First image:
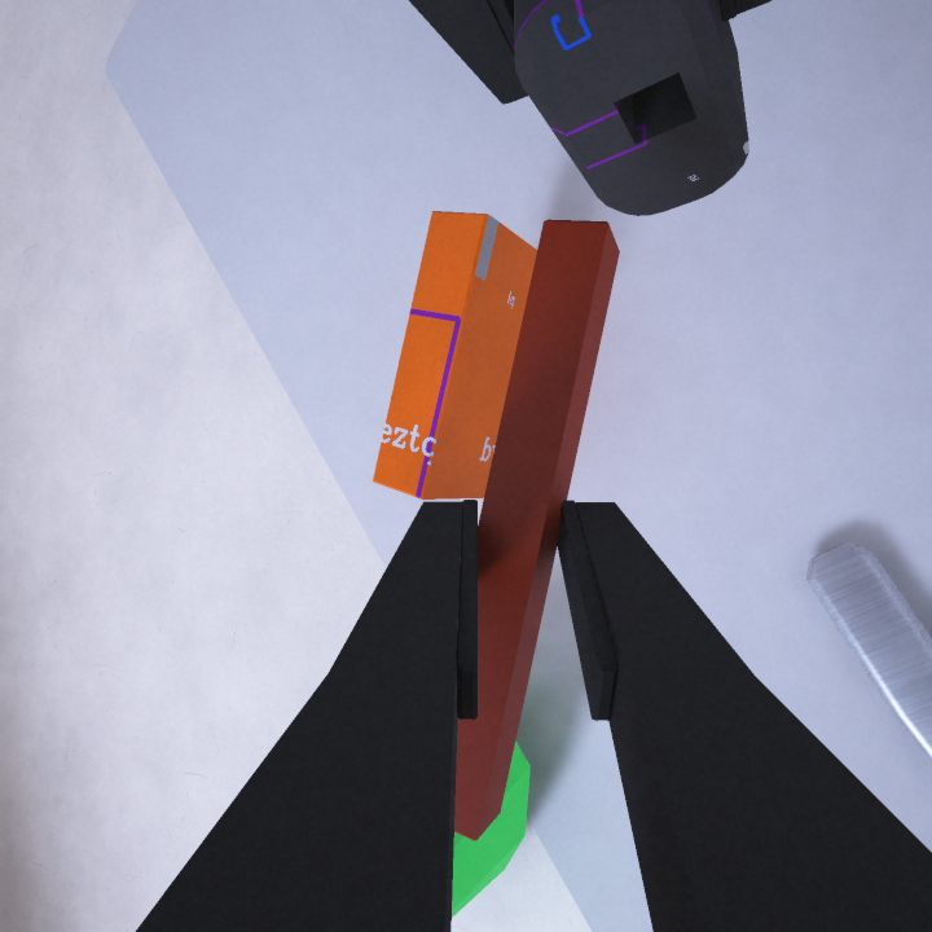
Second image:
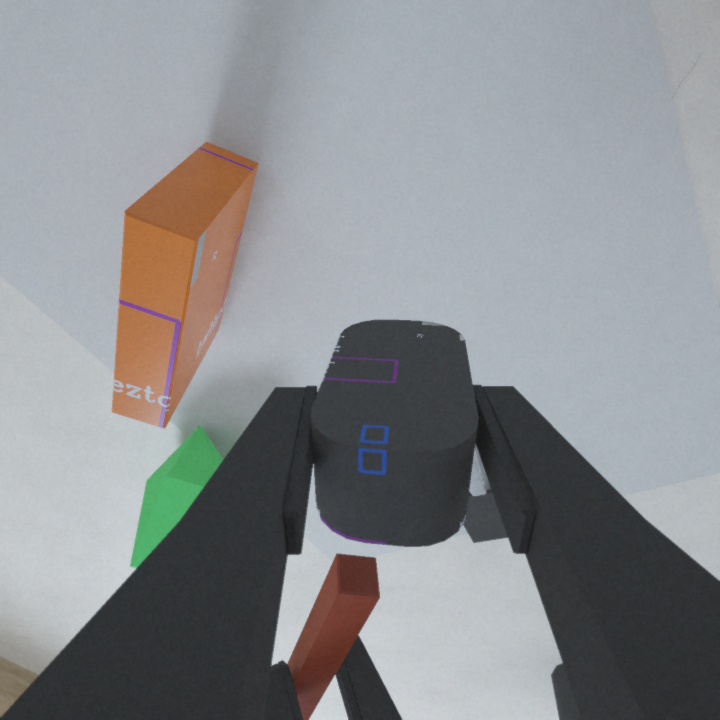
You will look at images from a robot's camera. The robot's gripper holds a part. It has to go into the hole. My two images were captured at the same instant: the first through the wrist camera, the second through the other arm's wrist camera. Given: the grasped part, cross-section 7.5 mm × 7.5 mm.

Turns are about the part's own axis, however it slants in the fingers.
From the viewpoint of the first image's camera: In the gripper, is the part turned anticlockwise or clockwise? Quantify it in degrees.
22 deg anticlockwise
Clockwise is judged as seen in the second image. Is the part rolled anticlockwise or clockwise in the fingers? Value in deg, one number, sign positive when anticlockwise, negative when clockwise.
-22
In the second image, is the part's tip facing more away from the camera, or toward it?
Toward
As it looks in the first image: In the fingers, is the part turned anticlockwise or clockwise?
Anticlockwise
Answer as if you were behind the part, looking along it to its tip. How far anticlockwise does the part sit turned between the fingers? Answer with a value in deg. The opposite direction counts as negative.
22
